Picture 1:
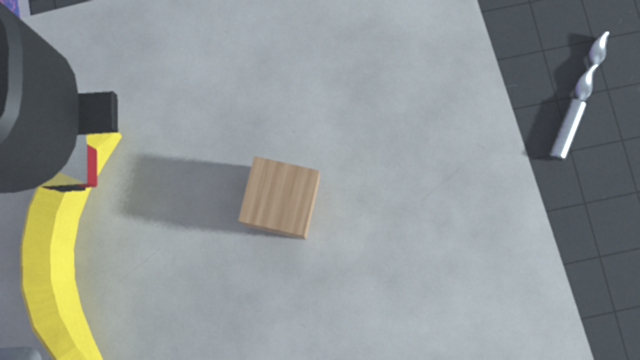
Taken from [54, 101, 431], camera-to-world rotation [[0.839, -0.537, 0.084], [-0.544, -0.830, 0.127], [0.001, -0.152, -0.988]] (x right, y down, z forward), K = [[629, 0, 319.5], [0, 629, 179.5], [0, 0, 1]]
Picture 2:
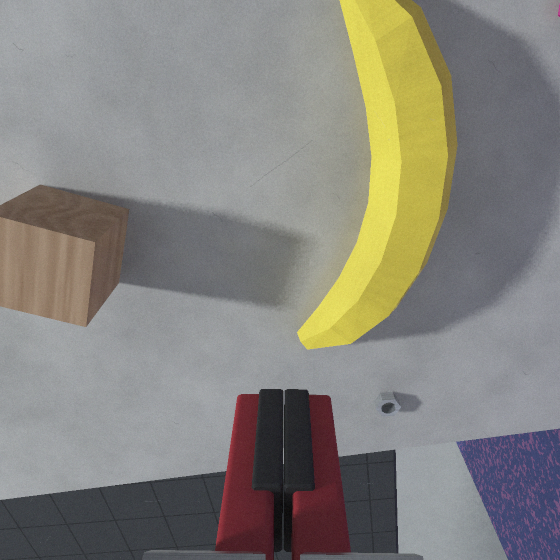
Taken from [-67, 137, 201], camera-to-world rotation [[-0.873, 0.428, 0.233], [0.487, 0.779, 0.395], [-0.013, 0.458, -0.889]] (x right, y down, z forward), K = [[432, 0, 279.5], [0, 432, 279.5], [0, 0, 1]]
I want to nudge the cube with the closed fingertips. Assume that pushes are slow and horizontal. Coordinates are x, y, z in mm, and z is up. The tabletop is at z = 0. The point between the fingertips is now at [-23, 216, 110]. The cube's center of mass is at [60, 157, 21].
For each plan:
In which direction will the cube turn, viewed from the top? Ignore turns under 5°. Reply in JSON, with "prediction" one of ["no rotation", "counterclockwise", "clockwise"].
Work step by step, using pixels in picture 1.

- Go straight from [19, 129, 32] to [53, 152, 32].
Center of mass: [281, 199]
Path: [248, 269] to [274, 208]
The line of the push goes through the center of mass.
That leaves almost no lever to turn it.
Answer: {"prediction": "no rotation"}
